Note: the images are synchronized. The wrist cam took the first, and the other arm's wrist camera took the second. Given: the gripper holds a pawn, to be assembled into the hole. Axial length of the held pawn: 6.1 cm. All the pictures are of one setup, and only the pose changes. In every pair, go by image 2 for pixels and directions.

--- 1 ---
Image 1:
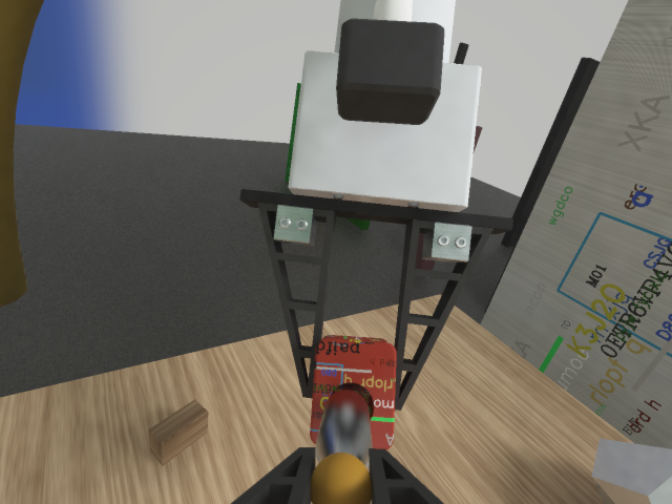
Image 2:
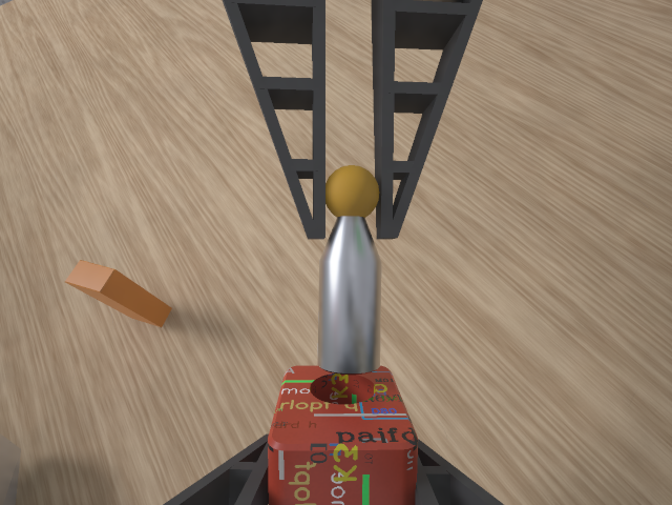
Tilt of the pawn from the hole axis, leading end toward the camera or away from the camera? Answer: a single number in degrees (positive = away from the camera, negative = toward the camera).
-7

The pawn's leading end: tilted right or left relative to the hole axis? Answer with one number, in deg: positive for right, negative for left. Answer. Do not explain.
0

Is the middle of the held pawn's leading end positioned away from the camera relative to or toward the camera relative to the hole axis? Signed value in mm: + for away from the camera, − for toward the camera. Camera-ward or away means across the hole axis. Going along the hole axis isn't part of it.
1

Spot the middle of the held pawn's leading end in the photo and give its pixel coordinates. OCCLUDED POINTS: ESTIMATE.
(348, 365)

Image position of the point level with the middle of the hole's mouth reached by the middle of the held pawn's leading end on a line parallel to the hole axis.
(348, 385)

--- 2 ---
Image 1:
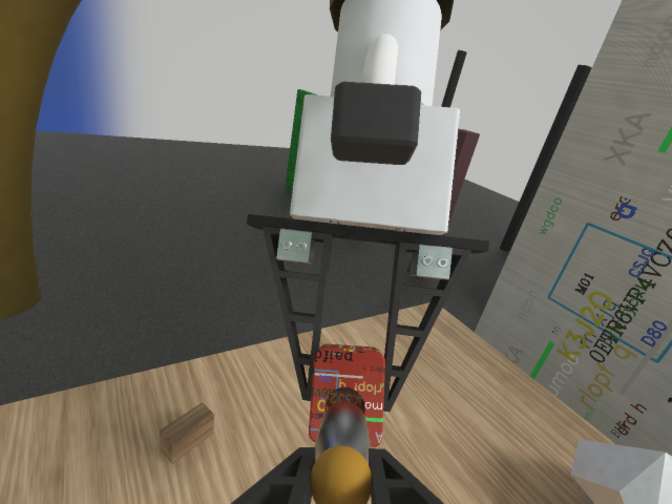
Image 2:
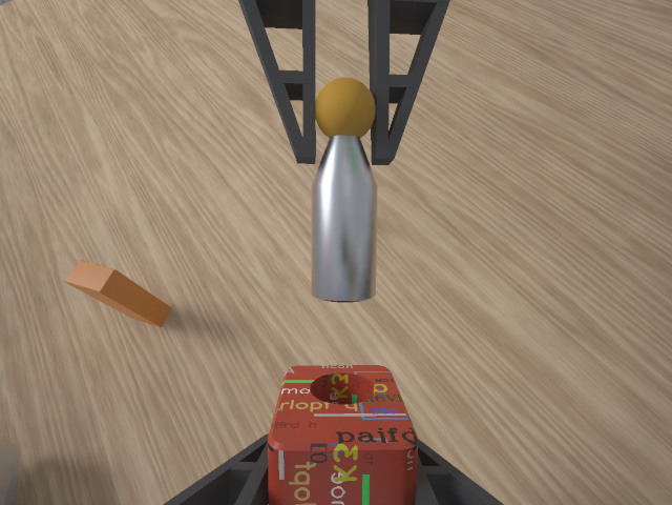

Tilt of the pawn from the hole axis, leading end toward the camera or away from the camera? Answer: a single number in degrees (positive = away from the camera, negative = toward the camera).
0

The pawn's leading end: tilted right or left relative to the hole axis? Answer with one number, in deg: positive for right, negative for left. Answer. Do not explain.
0

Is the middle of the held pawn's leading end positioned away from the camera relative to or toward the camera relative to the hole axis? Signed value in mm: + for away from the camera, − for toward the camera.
0

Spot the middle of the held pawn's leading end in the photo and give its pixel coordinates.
(343, 295)

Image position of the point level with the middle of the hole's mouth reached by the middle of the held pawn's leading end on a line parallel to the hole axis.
(342, 387)

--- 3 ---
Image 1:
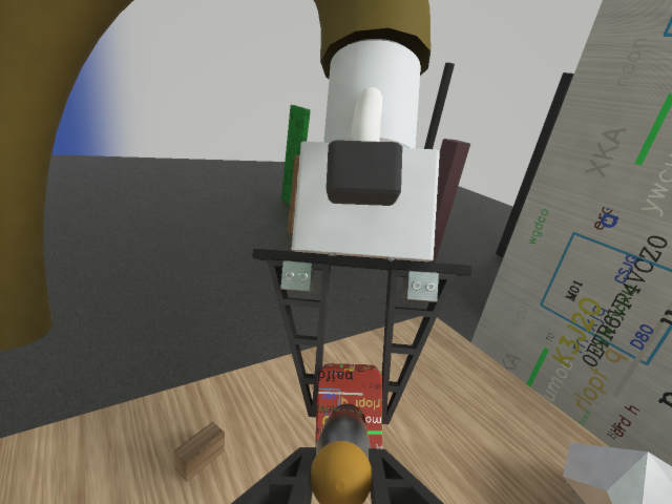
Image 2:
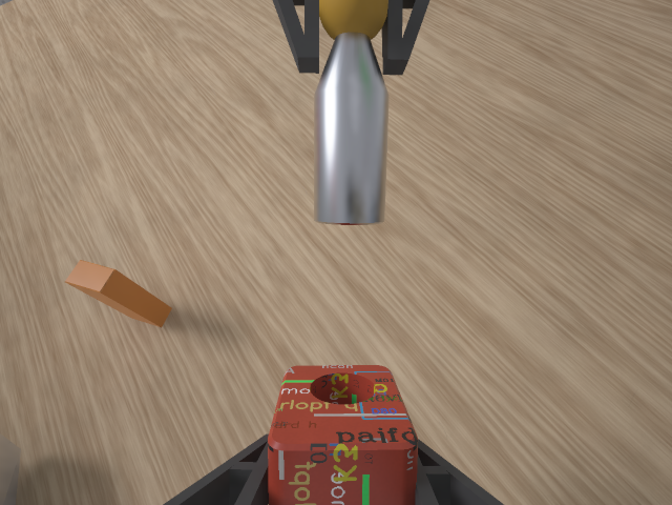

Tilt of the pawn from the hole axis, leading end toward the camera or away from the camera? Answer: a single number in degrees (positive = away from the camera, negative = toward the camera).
4

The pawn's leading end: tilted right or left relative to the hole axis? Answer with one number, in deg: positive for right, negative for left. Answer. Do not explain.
0

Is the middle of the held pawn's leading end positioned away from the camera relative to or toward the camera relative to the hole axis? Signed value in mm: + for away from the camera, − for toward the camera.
-7

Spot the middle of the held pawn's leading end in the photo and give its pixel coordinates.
(349, 221)

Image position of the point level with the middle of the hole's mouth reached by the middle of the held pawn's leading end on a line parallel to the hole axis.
(347, 399)
